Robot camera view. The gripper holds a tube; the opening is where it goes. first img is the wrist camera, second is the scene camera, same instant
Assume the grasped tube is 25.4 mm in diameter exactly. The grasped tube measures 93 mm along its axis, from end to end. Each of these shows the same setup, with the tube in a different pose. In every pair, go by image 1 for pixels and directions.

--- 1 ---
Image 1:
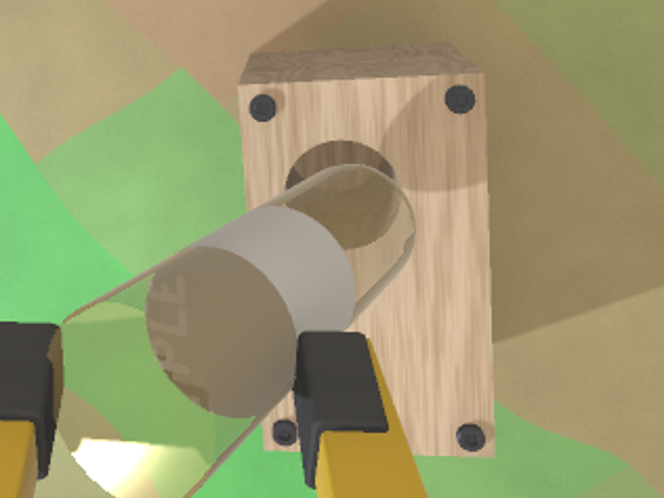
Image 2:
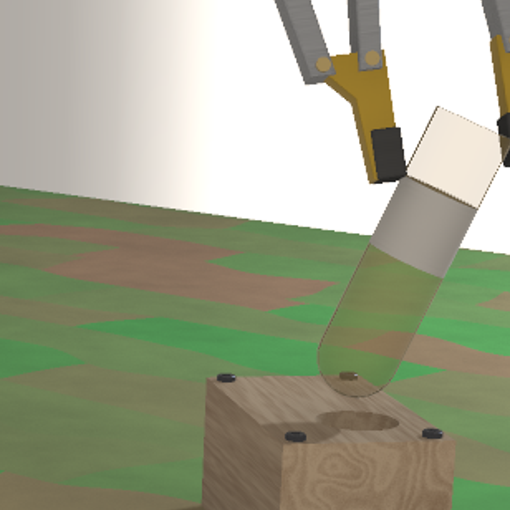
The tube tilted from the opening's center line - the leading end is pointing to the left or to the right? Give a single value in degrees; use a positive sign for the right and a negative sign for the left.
+21.9
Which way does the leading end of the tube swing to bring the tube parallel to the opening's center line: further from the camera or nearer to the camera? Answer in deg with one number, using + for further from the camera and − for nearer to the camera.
-7.8
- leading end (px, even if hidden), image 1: (371, 210)

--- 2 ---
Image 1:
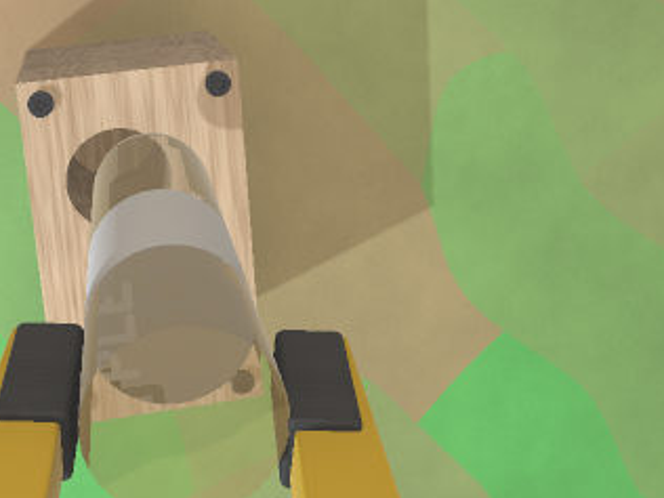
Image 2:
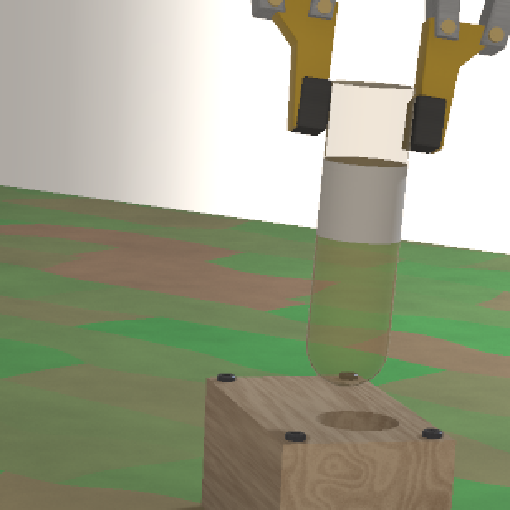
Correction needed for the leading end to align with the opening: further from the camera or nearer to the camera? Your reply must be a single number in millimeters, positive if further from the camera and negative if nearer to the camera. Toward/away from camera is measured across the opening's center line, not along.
+4.5
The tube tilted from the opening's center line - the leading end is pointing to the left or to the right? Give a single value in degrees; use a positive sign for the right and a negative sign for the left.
+2.4
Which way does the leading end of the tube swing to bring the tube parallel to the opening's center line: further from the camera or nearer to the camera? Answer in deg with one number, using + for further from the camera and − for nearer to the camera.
-0.7
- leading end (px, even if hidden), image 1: (149, 172)

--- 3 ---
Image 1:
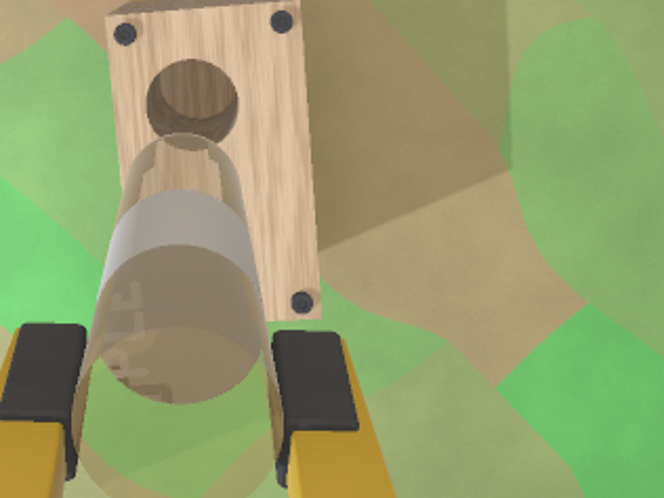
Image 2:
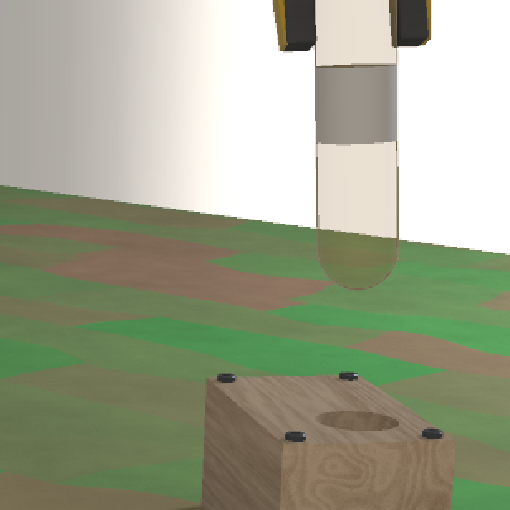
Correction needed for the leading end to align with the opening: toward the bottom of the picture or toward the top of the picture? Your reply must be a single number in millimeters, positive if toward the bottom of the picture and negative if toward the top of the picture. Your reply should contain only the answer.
-7.5
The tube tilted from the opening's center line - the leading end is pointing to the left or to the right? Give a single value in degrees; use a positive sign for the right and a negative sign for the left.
-3.3
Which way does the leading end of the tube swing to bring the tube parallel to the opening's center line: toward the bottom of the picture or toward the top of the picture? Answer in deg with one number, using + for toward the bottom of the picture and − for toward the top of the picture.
+2.0
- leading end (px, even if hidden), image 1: (182, 173)

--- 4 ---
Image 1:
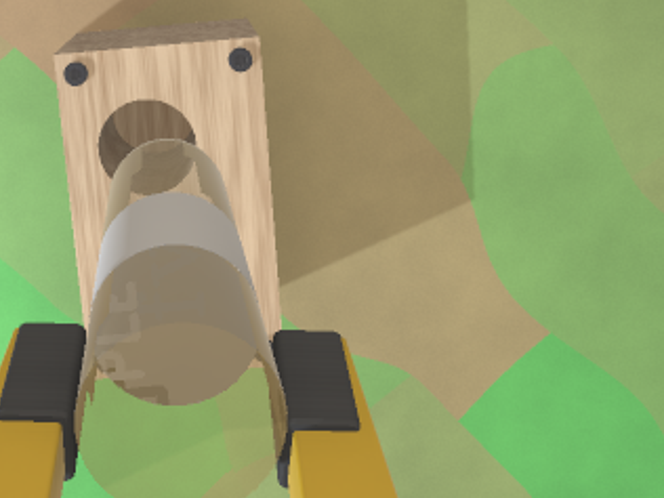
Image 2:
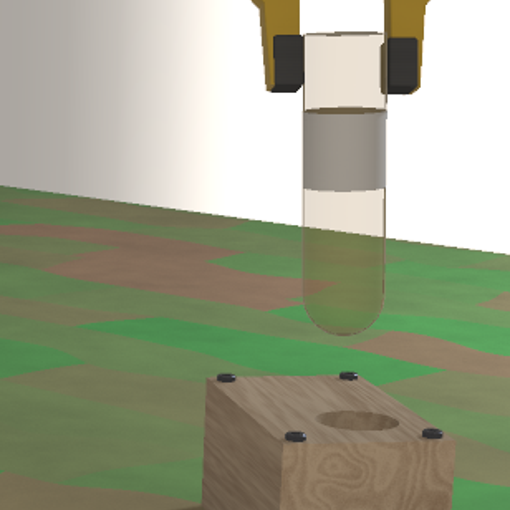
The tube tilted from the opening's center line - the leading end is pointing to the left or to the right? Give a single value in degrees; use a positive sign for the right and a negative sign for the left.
-2.6
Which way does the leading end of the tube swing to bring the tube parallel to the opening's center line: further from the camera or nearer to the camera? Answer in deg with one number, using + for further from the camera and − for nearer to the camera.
+0.1
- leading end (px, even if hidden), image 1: (166, 179)

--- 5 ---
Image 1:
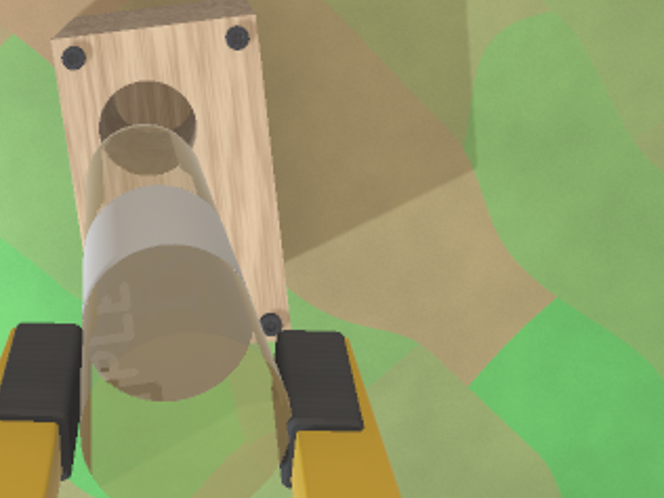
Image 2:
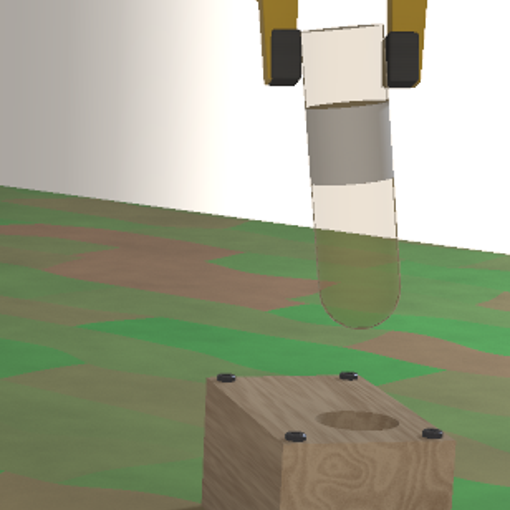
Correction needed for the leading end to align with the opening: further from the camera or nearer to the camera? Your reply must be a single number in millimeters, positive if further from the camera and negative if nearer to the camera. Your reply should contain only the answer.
-0.1
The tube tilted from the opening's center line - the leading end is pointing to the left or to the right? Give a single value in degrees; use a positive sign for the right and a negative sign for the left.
-7.0
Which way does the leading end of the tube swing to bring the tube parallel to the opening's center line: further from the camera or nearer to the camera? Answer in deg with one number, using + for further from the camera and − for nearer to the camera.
+0.7
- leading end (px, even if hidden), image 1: (140, 163)
